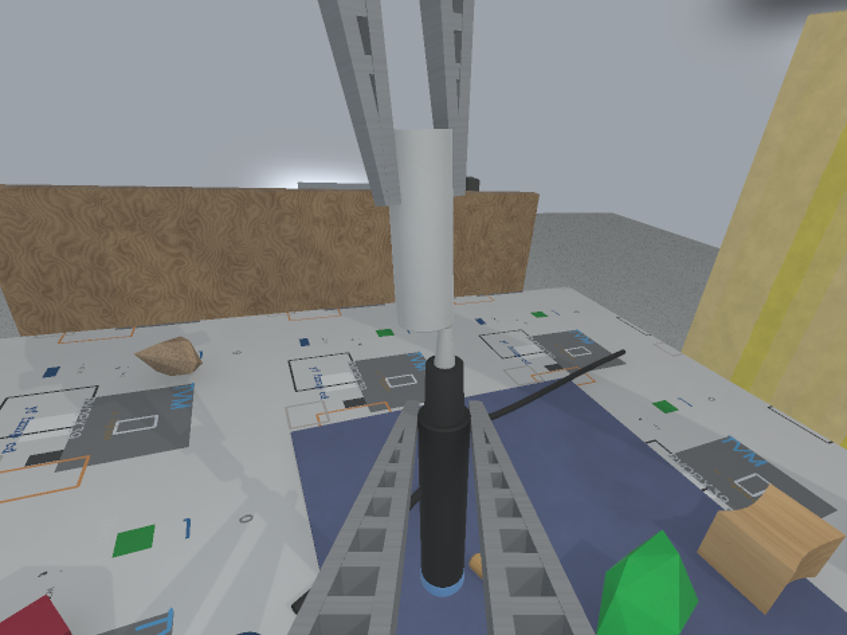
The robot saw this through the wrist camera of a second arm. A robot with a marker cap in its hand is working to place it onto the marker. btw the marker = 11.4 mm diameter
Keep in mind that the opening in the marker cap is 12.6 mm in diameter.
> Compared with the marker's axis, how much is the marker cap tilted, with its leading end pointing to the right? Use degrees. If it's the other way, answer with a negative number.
+1
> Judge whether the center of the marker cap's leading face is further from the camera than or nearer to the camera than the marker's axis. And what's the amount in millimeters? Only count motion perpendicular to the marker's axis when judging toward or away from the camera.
Further, 0.7 mm
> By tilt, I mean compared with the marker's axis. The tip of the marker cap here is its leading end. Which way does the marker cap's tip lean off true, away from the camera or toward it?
Toward
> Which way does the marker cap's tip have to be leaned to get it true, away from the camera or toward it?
Away
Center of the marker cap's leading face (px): (425, 321)
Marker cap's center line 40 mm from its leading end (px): (419, 152)
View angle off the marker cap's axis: 67°
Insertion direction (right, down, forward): [-0.01, 0.89, 0.46]
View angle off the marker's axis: 64°
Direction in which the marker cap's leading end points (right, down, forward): [0.01, 0.91, 0.42]
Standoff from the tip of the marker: 1.0 mm
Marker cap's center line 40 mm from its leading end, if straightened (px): (423, 153)
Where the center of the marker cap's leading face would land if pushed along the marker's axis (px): (425, 324)
